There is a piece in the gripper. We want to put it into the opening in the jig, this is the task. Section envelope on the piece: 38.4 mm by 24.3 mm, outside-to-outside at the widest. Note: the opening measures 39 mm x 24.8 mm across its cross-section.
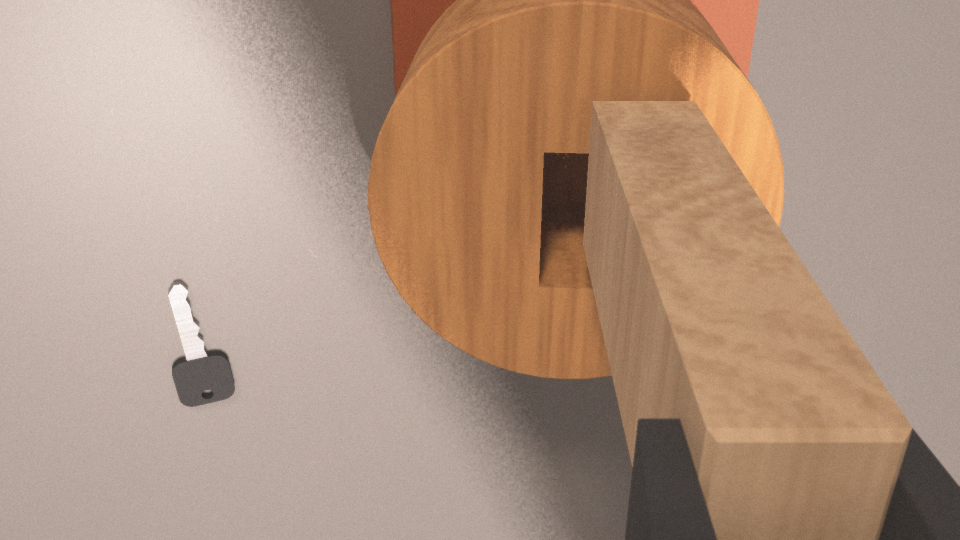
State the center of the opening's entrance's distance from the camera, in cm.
23.1 cm

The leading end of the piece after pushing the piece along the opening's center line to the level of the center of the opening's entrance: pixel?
[634, 170]

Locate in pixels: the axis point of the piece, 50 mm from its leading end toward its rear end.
[674, 272]

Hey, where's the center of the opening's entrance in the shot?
[589, 223]

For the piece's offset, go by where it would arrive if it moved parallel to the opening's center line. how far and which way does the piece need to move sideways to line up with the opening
14 mm left

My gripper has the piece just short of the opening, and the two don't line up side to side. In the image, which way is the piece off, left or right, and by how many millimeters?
Right, 14 mm

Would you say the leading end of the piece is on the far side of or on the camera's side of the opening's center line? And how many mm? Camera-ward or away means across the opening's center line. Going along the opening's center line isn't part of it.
Camera's side, 13 mm

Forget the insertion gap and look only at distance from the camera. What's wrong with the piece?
Too close to the camera.

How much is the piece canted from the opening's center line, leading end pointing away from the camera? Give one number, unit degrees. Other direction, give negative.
-1

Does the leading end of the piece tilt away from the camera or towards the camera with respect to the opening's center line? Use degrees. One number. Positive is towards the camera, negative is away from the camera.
1

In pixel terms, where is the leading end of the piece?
[635, 173]
